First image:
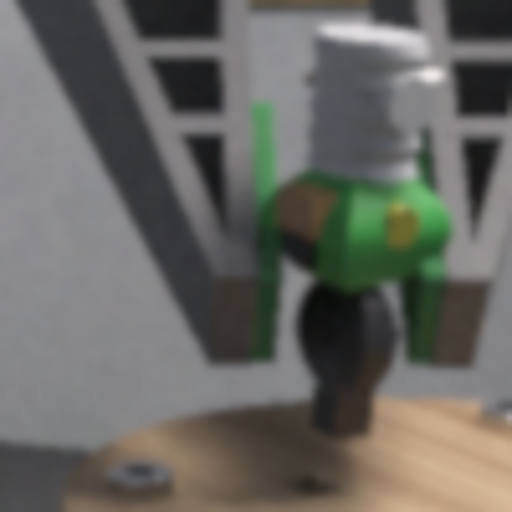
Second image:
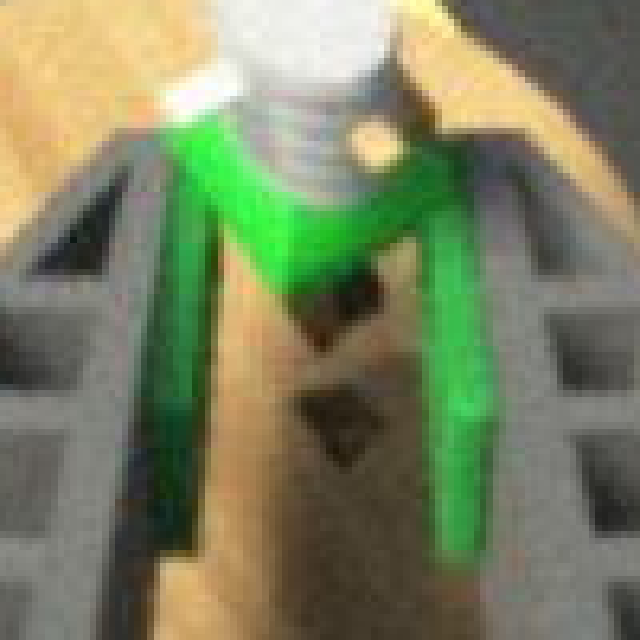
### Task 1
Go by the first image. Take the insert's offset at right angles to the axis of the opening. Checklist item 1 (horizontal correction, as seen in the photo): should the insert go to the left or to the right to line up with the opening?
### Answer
Left
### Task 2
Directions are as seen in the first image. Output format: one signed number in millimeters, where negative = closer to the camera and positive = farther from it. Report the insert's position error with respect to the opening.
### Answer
-4.6
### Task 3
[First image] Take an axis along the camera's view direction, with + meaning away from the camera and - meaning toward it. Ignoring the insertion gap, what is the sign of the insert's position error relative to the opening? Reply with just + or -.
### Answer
-
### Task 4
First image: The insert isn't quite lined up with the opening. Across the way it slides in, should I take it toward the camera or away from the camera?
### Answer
away
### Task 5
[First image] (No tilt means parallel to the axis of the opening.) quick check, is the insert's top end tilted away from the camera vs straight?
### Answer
no
